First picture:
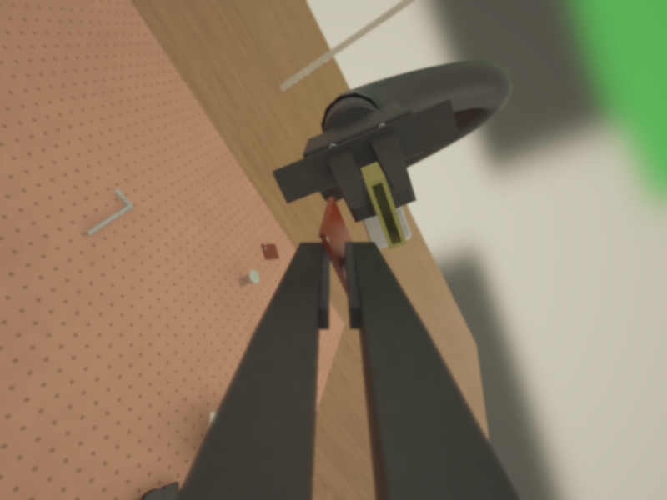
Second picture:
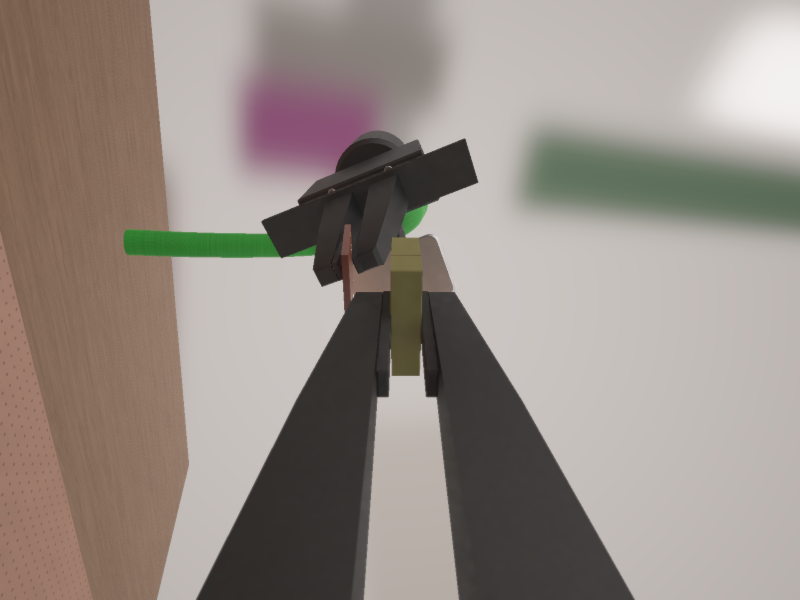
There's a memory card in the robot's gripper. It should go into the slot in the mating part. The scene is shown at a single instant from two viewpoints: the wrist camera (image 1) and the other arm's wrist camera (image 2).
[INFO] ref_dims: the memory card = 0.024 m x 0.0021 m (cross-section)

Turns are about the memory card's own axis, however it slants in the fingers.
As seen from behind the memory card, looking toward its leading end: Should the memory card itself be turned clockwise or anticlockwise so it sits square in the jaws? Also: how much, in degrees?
Clockwise, 22°
